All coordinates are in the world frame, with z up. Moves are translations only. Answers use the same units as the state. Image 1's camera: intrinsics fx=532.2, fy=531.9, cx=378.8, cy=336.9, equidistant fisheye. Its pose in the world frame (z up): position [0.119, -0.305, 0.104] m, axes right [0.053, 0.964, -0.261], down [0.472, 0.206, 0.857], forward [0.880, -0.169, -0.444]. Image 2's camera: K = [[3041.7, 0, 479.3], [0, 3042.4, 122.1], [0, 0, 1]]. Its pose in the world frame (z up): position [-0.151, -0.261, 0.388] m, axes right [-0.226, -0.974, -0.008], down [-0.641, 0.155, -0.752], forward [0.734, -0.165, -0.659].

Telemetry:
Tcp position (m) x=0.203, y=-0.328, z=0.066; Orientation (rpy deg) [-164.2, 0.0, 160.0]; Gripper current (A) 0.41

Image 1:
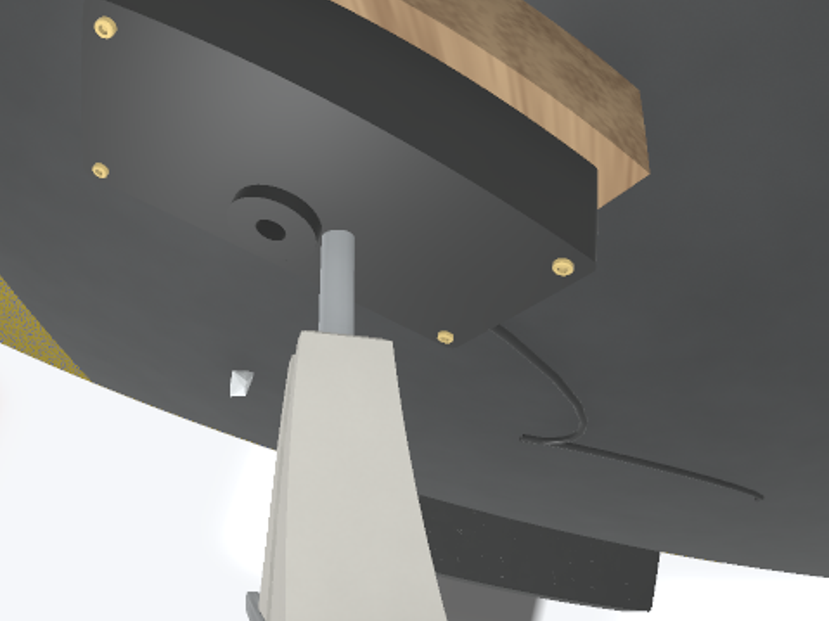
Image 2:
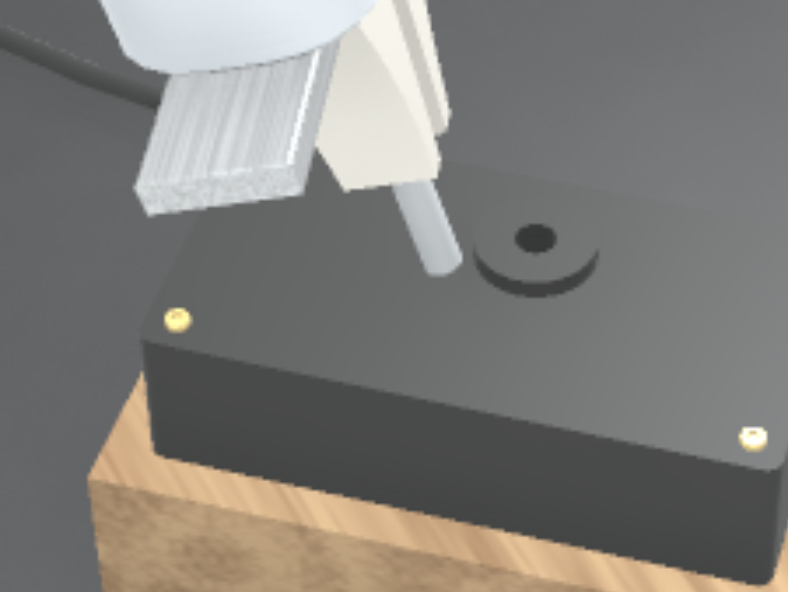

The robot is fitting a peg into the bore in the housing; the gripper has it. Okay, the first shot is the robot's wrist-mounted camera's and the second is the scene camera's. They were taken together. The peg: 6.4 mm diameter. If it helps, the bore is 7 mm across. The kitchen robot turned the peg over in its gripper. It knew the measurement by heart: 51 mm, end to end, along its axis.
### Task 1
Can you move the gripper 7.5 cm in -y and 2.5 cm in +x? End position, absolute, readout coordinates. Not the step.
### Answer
x=0.228, y=-0.403, z=0.066
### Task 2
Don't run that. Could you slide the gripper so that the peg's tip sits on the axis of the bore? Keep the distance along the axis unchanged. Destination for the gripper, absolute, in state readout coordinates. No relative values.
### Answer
x=0.208, y=-0.345, z=0.066
